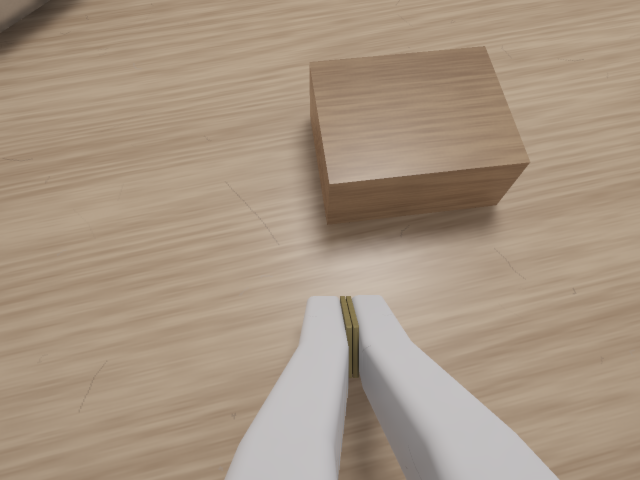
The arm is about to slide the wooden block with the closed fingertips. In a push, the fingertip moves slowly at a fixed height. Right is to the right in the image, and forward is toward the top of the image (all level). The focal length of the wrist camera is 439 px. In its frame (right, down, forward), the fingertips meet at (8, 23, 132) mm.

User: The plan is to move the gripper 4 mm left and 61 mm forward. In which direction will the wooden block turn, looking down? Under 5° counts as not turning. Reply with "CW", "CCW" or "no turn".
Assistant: CW
